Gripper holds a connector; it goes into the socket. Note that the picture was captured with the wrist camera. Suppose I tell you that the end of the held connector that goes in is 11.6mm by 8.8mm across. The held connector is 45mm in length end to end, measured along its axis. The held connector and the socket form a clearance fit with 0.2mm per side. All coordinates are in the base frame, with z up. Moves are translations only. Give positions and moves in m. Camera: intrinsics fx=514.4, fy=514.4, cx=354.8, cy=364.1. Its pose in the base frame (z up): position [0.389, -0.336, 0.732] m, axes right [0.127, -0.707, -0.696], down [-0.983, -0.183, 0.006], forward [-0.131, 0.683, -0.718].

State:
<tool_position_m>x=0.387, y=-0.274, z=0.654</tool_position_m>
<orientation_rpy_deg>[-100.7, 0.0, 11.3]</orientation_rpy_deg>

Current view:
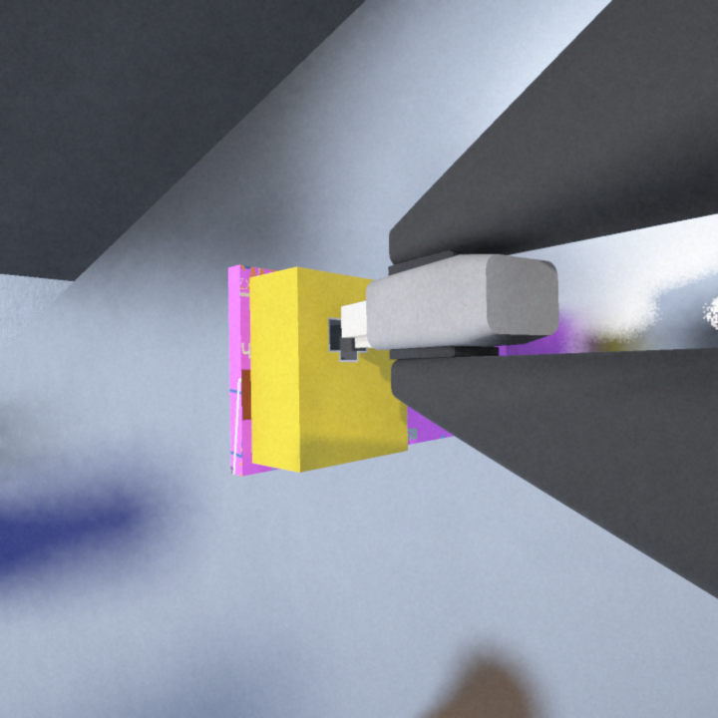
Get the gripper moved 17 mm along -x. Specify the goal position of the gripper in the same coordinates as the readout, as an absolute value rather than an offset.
x=0.370, y=-0.274, z=0.654
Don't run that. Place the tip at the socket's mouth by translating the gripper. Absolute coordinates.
x=0.383, y=-0.269, z=0.653
